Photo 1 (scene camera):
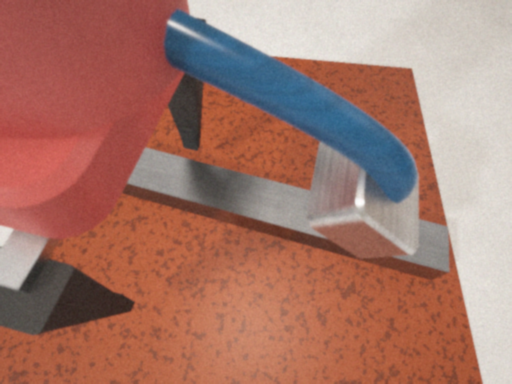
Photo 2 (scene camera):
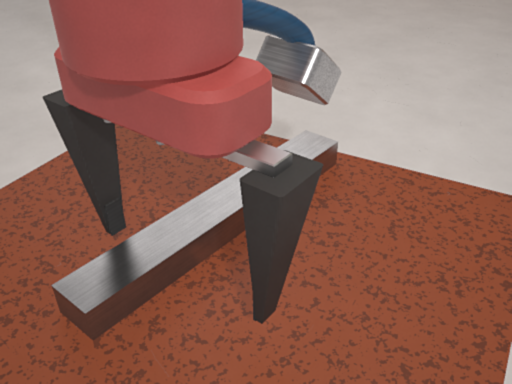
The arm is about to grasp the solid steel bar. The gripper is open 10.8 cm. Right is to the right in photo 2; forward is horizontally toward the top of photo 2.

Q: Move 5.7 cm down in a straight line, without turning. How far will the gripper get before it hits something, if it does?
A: About 2.4 cm
